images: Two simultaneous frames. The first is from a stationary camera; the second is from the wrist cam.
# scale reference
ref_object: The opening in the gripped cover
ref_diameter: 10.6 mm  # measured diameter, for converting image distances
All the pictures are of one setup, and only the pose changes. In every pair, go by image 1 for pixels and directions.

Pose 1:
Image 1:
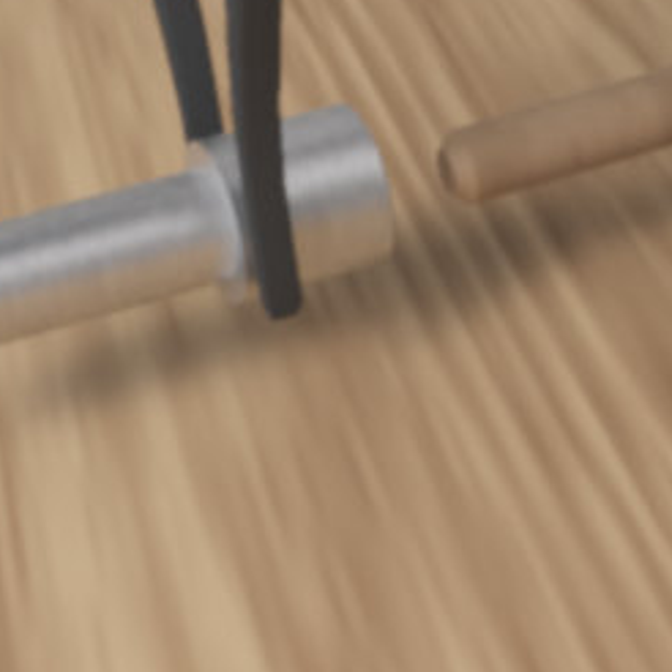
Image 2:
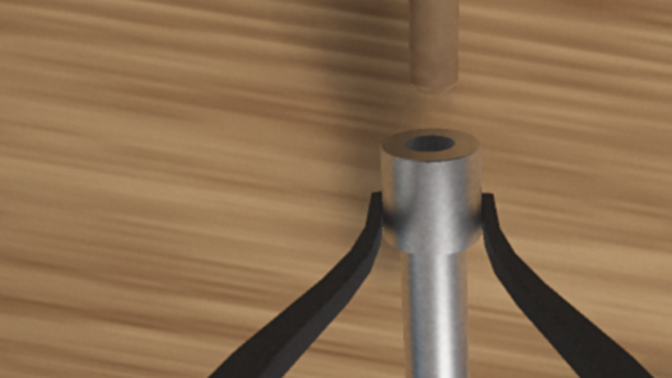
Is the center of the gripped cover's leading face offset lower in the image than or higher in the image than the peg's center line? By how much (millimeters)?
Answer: Higher, 1.7 mm

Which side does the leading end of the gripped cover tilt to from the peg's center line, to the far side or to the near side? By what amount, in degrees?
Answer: Far side, 2°

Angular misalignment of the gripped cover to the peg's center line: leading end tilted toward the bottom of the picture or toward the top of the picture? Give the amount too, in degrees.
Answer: Down, 1°
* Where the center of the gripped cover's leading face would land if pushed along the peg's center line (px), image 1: (442, 159)

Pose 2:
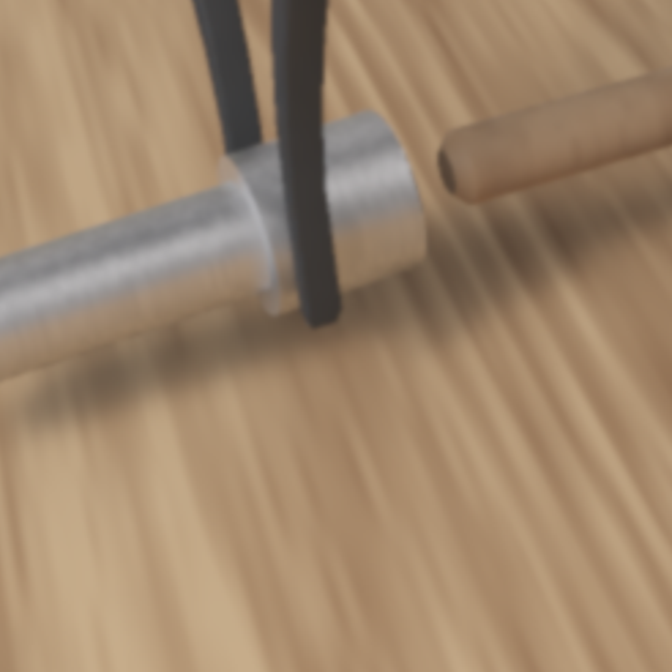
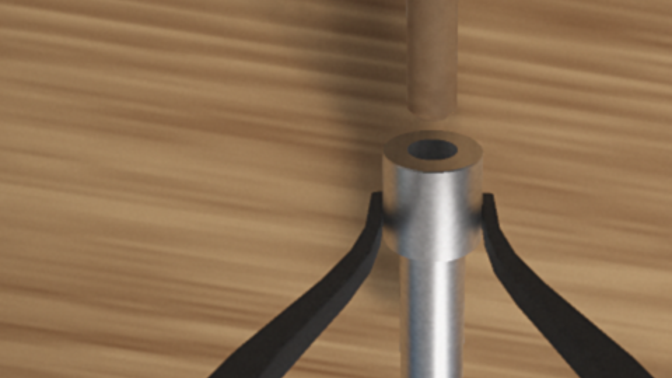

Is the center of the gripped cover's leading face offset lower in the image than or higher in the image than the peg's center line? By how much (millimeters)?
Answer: Lower, 0.1 mm

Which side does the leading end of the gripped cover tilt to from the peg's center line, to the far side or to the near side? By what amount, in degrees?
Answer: Near side, 1°

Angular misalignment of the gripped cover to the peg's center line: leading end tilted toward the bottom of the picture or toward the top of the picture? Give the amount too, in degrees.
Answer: Up, 2°
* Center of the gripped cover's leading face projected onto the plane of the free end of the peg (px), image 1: (446, 172)

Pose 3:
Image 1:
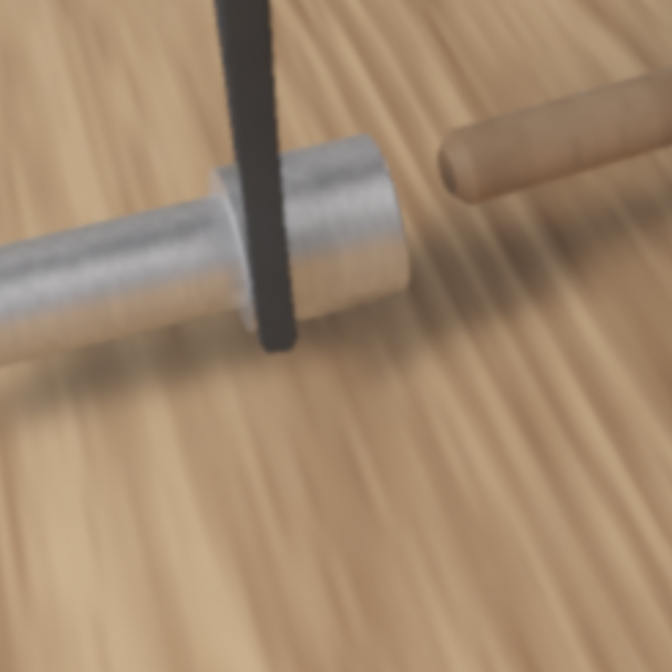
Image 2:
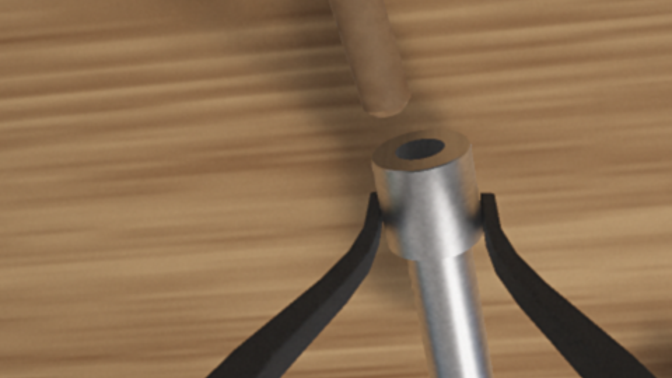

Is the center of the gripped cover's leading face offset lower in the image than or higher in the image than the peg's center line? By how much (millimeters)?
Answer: Lower, 2.9 mm

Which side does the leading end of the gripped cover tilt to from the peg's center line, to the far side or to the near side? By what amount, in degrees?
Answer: Near side, 5°

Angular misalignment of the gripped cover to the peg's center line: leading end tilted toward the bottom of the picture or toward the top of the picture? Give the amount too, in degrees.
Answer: Down, 3°
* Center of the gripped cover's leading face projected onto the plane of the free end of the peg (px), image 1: (458, 191)

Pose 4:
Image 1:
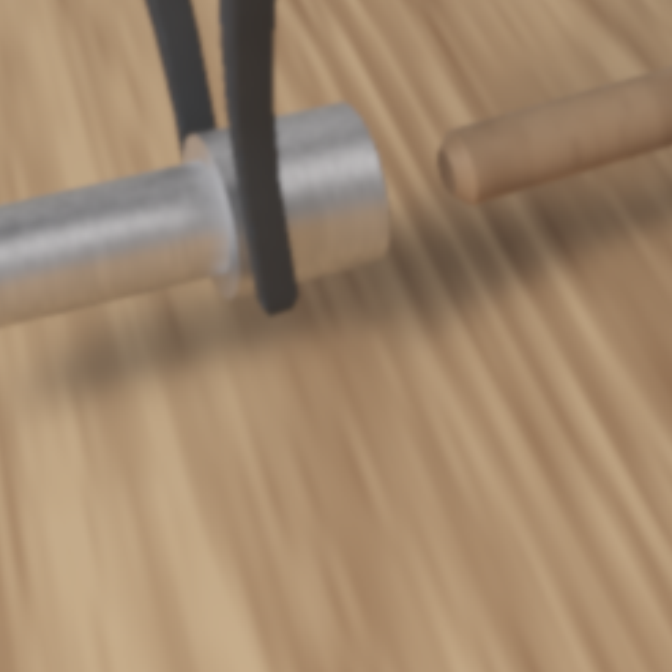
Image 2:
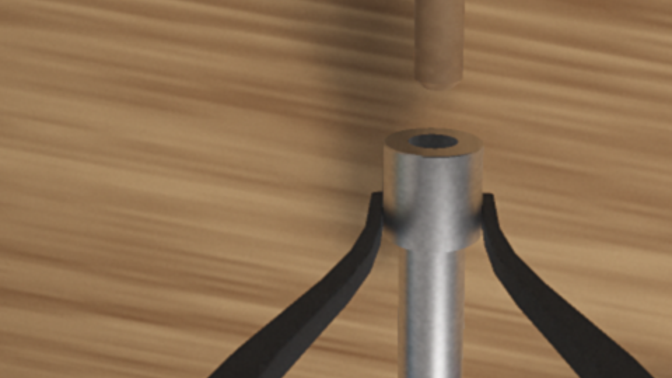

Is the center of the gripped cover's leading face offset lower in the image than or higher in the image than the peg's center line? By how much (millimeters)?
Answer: Higher, 1.8 mm

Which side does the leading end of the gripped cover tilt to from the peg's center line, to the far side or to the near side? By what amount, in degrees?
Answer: Far side, 2°

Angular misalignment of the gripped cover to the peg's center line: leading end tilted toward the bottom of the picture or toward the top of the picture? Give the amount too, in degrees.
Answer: Down, 3°
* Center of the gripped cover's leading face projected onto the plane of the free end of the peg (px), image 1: (442, 158)

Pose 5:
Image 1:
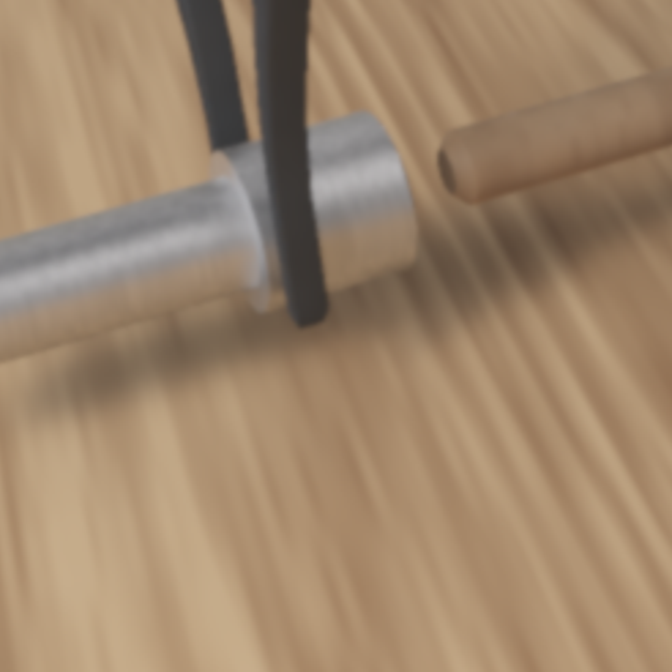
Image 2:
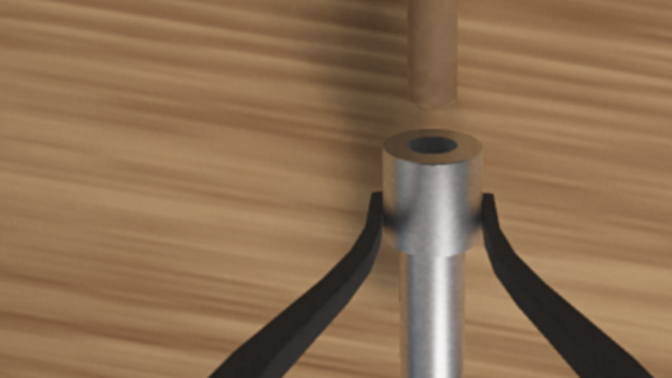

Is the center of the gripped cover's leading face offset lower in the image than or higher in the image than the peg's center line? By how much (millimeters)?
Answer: 0.0 mm

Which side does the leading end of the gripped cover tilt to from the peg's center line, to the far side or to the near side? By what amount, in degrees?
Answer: 0°

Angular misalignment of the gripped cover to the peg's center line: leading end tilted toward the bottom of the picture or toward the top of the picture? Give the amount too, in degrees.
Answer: 0°
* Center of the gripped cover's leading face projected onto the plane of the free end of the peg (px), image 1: (446, 171)
